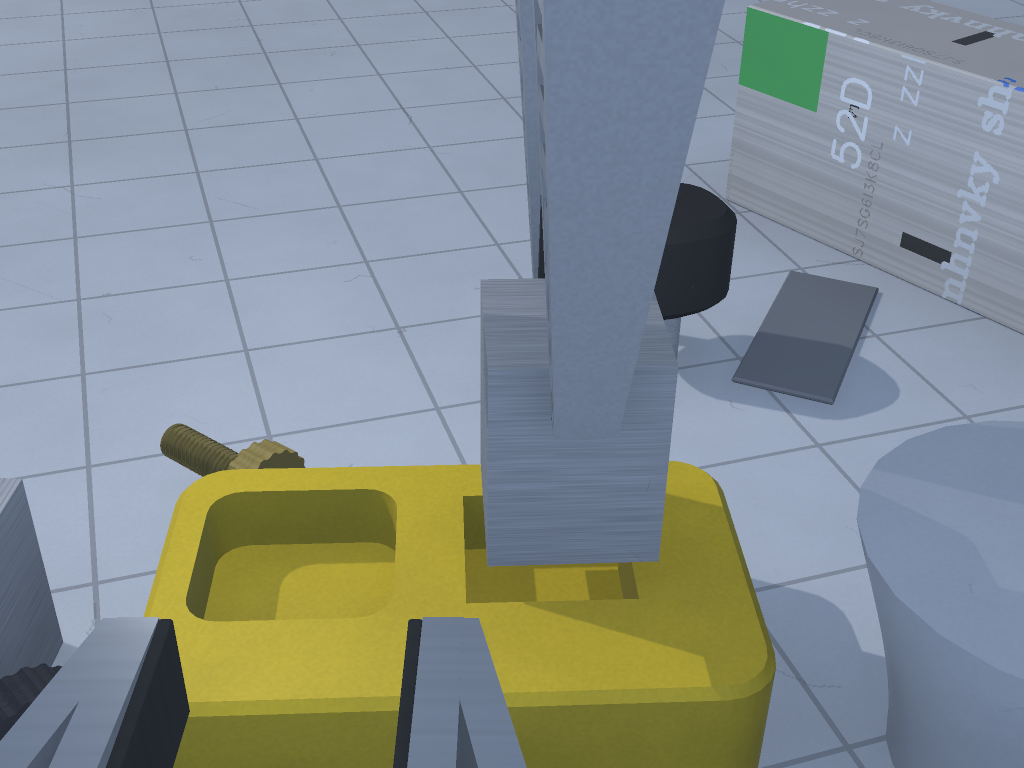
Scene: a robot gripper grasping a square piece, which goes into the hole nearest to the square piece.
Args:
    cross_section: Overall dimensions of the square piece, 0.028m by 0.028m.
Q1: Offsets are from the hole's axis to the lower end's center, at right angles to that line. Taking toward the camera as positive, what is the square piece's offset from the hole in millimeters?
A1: -2.5 mm
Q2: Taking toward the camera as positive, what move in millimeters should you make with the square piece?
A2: 2.5 mm
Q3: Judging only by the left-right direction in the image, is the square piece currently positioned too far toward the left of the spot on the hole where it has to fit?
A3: No
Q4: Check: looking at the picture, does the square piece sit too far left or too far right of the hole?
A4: Too far right
